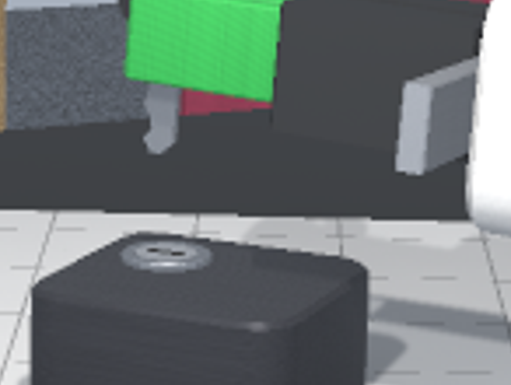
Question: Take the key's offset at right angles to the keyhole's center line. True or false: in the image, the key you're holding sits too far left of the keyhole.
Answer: True
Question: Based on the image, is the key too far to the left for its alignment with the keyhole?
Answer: Yes
